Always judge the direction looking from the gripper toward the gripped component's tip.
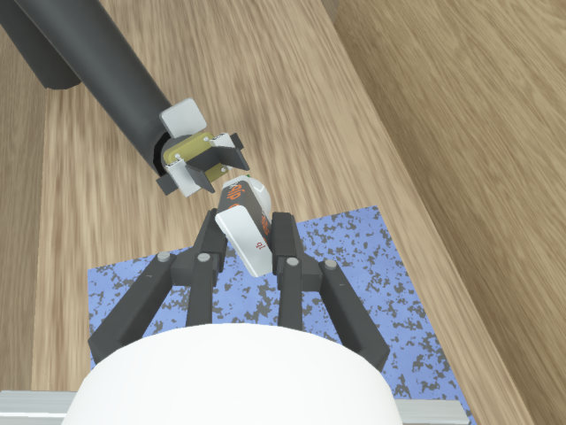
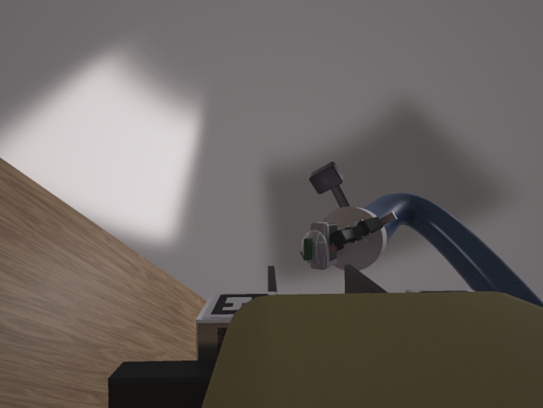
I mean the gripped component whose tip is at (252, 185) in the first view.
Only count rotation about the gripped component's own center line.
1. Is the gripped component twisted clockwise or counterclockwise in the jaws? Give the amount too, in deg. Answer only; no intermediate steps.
Counterclockwise, 29 deg
